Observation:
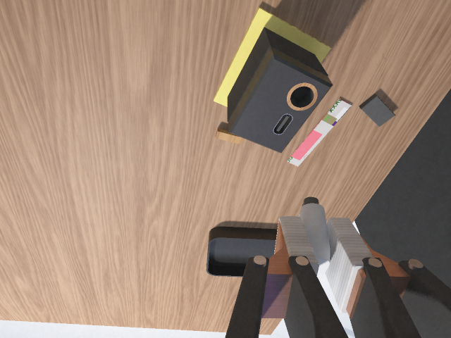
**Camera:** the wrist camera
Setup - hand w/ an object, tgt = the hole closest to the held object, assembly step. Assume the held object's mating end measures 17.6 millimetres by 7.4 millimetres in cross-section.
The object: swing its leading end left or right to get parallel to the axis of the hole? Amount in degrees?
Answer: 8 degrees left
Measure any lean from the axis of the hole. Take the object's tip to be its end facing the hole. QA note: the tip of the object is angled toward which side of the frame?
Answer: Right
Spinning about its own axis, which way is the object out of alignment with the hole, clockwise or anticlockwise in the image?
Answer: It's out anticlockwise.
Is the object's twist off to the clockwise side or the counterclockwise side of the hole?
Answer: counterclockwise
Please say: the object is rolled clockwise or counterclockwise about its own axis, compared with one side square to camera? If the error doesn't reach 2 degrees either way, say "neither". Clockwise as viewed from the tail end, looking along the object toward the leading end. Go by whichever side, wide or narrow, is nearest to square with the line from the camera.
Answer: clockwise
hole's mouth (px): (282, 124)
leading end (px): (308, 207)
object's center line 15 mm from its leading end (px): (310, 231)
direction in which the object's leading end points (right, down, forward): [0.12, -0.67, 0.73]
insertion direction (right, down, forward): [-0.02, -0.65, 0.76]
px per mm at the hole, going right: 1.4
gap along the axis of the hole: 81 mm
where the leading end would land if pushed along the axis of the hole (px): (284, 123)
